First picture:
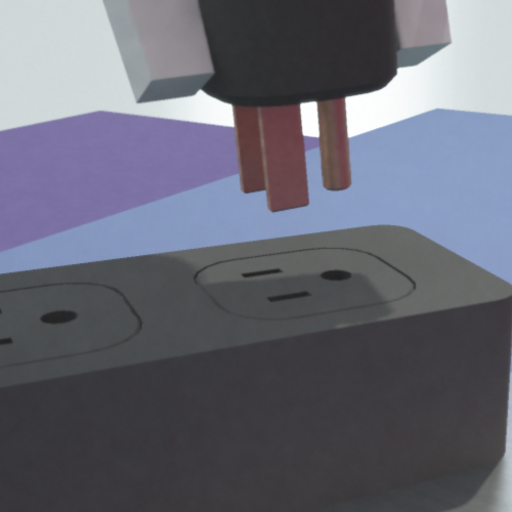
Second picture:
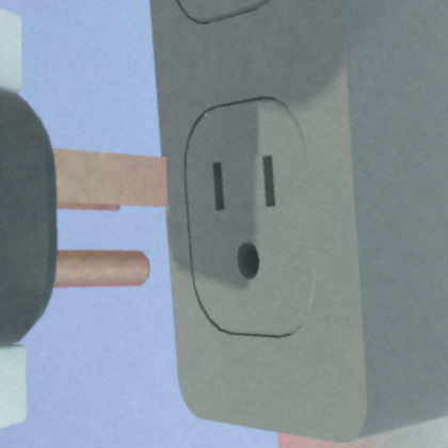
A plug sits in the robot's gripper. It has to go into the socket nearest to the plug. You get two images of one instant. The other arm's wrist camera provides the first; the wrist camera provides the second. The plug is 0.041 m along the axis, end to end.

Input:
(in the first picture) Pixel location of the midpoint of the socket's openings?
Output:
(304, 280)
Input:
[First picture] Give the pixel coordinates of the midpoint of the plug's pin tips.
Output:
(304, 193)
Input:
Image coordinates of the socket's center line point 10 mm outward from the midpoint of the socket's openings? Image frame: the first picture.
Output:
(302, 222)
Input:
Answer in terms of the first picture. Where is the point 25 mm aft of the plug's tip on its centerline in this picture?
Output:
(290, 35)
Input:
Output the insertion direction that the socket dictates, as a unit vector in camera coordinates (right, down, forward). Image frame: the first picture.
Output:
[-0.01, 0.94, 0.35]
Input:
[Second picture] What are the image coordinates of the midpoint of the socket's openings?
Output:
(245, 219)
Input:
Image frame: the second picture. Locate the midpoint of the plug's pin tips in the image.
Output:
(142, 223)
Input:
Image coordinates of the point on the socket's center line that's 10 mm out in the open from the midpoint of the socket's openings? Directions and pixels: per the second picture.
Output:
(181, 222)
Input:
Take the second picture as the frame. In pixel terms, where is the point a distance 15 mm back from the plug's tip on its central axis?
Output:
(24, 220)
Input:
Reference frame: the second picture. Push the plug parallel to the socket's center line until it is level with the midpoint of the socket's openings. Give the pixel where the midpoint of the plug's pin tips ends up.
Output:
(241, 219)
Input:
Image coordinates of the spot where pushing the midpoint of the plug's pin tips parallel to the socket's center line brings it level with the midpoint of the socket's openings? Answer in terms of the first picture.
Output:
(305, 281)
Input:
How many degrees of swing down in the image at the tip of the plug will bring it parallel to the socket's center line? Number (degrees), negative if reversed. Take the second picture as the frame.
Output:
-4
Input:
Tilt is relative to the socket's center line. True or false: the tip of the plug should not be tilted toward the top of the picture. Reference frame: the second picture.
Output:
False
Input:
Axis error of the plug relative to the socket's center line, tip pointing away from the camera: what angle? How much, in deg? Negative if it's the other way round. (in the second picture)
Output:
0
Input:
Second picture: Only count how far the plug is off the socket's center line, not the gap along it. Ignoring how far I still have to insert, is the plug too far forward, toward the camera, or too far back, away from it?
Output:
It's too far back.
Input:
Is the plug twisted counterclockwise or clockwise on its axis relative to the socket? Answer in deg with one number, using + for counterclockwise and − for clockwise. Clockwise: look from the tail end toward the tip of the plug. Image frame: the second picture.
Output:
0
